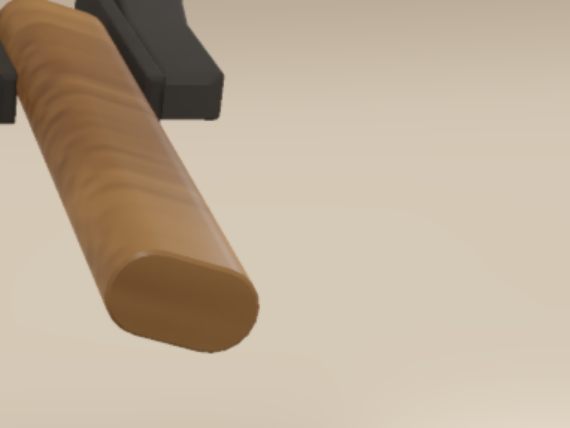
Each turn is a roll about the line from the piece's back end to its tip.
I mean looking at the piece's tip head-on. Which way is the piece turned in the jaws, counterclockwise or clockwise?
clockwise
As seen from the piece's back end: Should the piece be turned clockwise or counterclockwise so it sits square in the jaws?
clockwise
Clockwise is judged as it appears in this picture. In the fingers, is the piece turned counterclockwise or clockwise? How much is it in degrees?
16 degrees clockwise
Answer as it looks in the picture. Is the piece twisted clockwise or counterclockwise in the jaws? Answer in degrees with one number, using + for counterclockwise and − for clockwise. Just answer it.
-16
